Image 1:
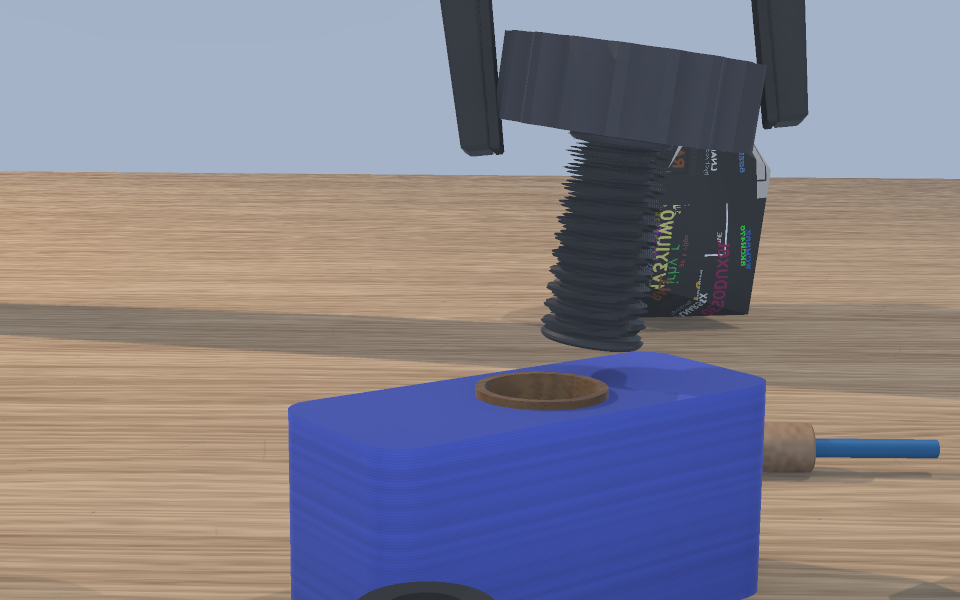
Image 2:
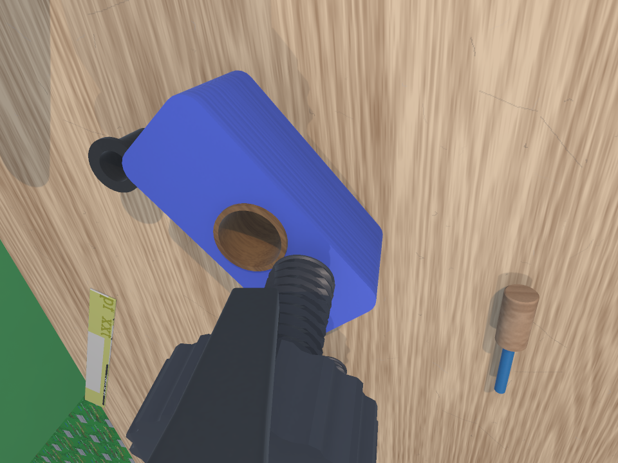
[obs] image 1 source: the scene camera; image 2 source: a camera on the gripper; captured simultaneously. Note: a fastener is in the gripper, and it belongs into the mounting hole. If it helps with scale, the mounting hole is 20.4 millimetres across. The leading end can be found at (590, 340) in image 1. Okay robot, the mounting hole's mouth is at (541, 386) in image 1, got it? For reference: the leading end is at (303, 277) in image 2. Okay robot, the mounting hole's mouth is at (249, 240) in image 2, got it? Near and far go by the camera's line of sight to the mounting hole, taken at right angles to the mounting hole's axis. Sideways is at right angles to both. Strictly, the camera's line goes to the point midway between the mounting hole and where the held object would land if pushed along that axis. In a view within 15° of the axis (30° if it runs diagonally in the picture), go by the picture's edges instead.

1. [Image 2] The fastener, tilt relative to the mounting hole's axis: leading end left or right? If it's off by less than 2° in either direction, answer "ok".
Left

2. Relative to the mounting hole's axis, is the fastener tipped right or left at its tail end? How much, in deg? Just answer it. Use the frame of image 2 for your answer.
4° right

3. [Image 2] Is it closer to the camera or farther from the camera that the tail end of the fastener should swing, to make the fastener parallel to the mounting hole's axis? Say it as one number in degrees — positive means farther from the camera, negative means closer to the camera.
-6

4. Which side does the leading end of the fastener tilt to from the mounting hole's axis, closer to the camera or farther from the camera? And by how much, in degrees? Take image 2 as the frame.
6° closer

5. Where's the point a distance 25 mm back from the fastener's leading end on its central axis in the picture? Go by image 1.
(610, 209)

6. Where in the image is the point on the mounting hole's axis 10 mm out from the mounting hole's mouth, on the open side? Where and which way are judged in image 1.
(542, 330)

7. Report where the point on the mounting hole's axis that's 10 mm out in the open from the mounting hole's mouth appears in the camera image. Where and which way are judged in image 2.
(237, 258)

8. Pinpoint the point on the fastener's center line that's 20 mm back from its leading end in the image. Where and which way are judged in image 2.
(287, 331)

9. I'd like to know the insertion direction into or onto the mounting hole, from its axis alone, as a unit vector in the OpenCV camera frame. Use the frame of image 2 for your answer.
[0.22, -0.52, 0.83]

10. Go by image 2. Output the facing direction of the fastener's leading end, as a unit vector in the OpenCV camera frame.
[0.19, -0.63, 0.76]

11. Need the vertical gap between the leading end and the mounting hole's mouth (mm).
4.9

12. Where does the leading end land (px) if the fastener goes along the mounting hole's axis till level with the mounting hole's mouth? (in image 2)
(306, 268)

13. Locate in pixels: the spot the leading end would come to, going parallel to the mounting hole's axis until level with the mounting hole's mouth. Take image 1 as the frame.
(590, 366)
